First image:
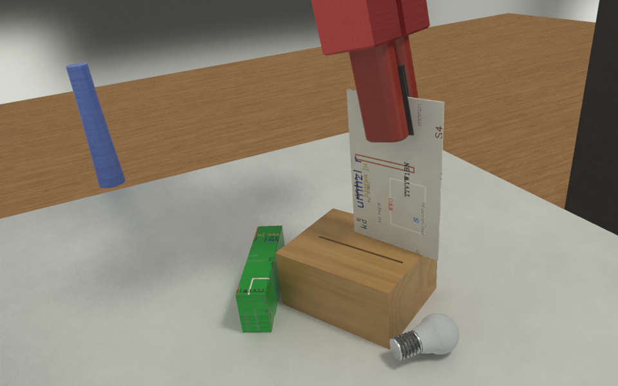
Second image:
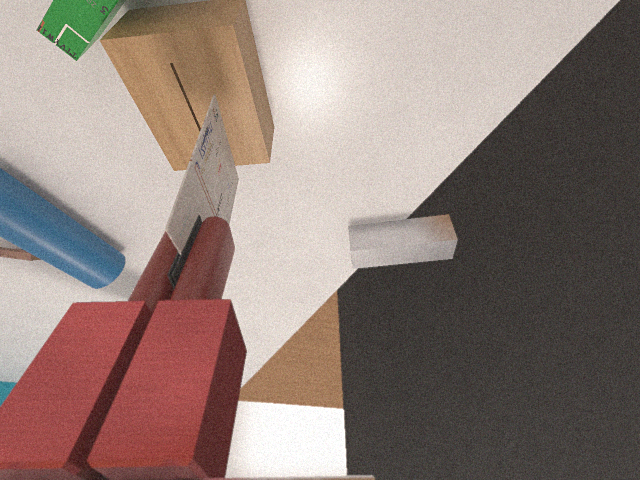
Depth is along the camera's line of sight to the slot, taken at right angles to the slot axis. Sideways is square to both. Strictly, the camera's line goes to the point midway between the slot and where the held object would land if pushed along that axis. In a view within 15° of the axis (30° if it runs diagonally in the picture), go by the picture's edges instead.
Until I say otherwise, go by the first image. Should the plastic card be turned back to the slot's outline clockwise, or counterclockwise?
counterclockwise
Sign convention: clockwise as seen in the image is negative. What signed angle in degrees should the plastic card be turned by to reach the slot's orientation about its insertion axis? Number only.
4
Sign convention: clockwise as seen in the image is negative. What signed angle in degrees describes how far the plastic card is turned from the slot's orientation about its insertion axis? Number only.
-4
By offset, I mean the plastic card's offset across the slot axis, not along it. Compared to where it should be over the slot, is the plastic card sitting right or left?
right
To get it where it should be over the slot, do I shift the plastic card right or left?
left
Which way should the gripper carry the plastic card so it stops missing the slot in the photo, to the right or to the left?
It should carry it to the left.
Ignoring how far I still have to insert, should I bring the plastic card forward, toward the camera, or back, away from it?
I should bring it forward.
